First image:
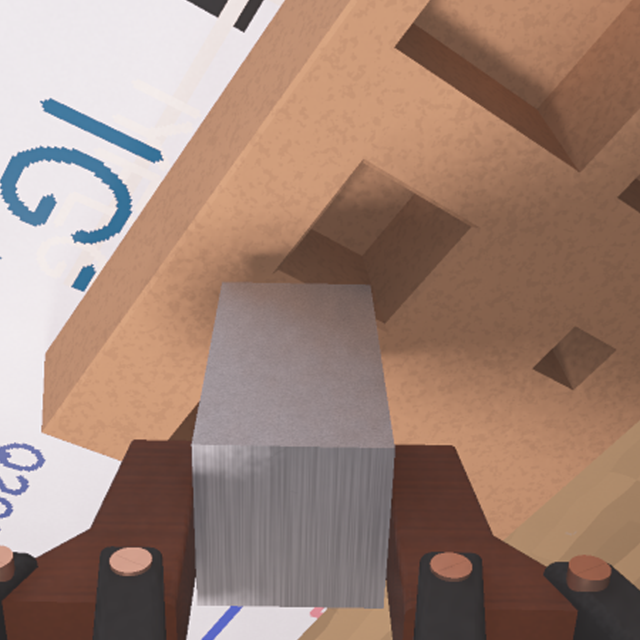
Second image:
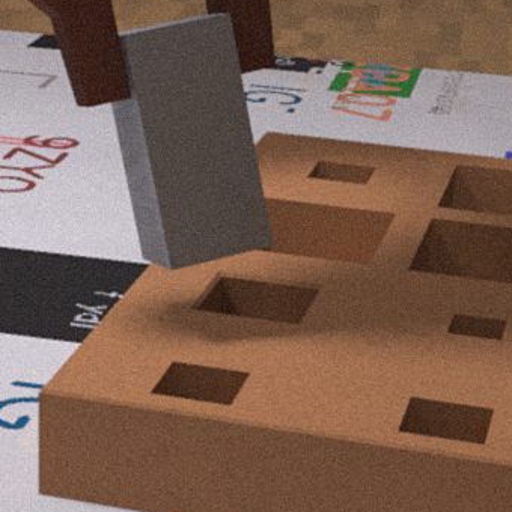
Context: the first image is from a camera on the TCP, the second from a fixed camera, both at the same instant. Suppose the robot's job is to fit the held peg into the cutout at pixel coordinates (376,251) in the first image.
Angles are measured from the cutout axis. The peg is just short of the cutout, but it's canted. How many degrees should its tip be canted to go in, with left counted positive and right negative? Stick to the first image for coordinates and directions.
+5°

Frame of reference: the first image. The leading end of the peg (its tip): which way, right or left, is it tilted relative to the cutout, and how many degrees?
Right, 5°

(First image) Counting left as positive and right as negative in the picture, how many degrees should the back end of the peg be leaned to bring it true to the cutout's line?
-5°

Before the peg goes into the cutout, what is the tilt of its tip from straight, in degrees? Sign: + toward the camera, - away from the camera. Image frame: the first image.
-16°

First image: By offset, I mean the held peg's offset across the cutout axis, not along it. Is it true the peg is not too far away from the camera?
No

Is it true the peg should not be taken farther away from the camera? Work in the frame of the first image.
Yes

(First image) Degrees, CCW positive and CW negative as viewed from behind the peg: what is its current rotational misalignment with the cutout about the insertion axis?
34°

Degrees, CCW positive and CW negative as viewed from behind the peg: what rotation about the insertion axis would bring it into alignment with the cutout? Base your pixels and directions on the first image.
-34°

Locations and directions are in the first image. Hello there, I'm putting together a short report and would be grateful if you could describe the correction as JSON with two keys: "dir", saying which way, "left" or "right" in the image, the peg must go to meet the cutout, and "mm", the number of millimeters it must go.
{"dir": "right", "mm": 18.5}

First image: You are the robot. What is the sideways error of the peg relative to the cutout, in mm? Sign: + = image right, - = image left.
-18.5 mm

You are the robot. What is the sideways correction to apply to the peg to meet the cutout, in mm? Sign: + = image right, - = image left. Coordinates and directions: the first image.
+18.5 mm
